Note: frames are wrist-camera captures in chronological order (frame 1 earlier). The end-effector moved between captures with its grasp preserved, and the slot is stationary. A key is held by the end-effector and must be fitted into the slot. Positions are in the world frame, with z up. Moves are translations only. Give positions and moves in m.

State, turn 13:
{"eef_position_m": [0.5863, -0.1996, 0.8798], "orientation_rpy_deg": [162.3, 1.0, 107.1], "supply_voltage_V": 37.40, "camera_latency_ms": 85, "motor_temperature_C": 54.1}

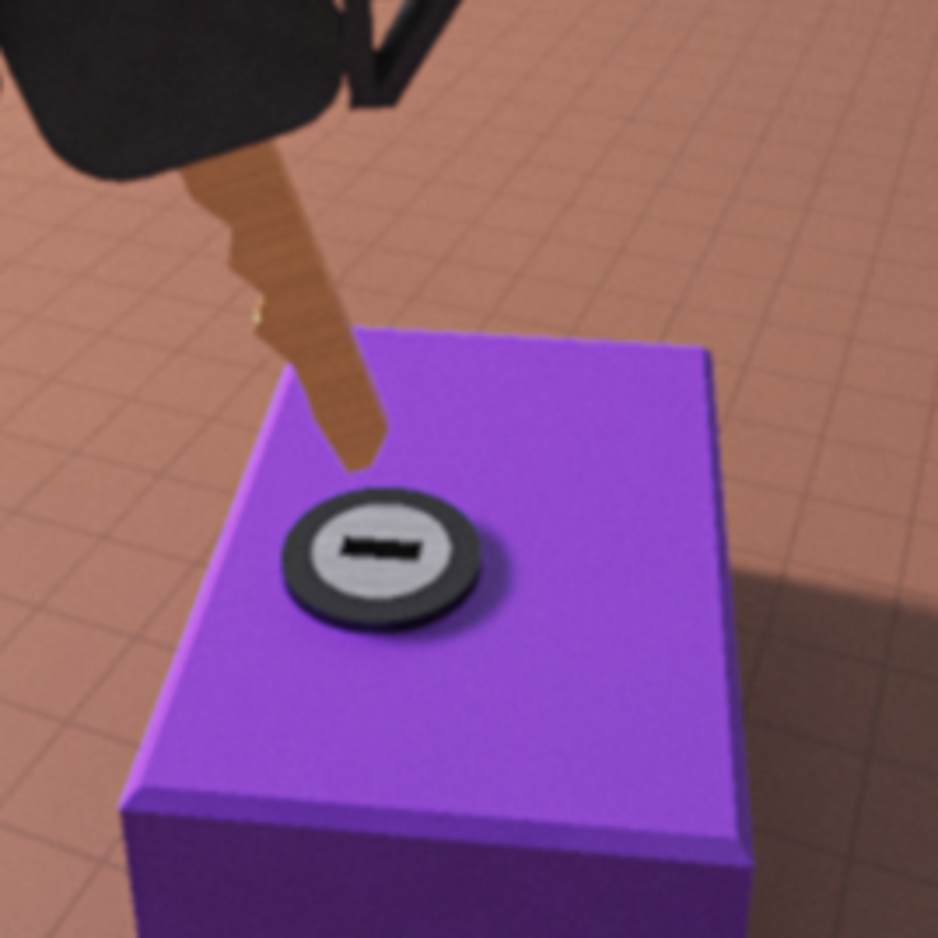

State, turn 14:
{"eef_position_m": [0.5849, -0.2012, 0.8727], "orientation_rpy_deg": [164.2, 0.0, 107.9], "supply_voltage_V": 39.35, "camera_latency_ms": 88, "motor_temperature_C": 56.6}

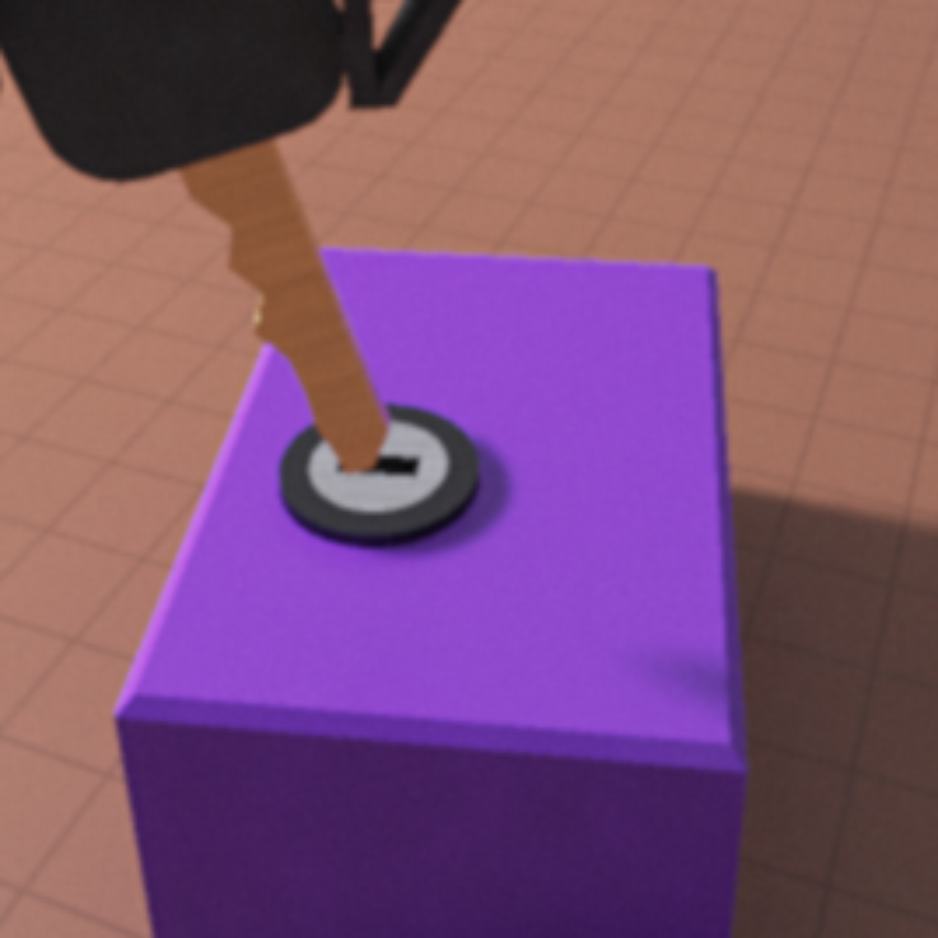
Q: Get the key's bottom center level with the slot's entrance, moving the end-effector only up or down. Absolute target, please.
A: [0.5849, -0.2012, 0.8606]
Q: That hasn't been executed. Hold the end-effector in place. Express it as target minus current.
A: [0.0000, 0.0000, 0.0000]
